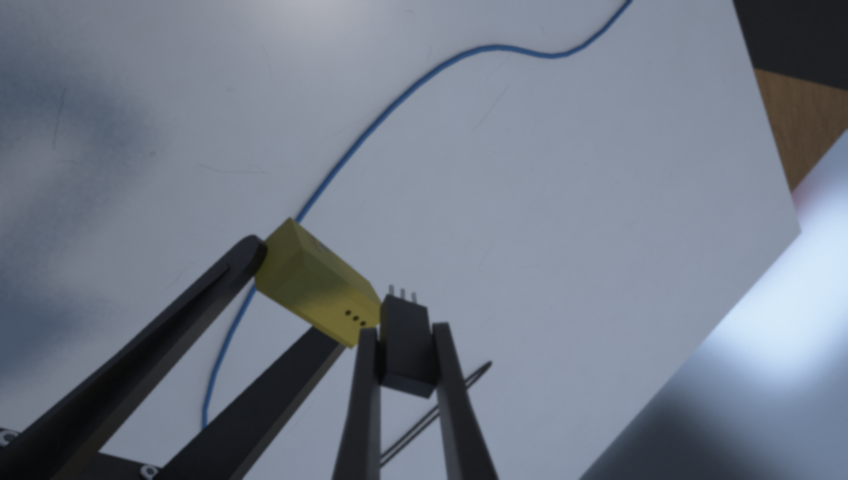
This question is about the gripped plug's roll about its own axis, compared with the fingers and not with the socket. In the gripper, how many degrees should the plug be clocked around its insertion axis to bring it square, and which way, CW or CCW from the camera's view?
27° CCW
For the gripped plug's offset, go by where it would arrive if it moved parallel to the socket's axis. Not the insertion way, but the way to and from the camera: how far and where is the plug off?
3.0 mm too close to the camera
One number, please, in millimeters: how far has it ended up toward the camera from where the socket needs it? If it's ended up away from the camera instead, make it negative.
+3.0 mm
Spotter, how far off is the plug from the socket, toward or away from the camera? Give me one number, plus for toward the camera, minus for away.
+3.0 mm
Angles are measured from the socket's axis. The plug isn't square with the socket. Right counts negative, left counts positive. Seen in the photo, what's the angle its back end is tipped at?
18°
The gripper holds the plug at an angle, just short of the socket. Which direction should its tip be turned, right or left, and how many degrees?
Left, 18 degrees
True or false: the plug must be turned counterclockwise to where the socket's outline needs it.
False
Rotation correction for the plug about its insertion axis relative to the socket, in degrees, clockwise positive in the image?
+28
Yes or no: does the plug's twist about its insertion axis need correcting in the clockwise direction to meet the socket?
Yes
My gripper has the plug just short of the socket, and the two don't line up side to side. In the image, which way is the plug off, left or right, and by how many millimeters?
Right, 11.4 mm
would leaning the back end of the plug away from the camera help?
yes
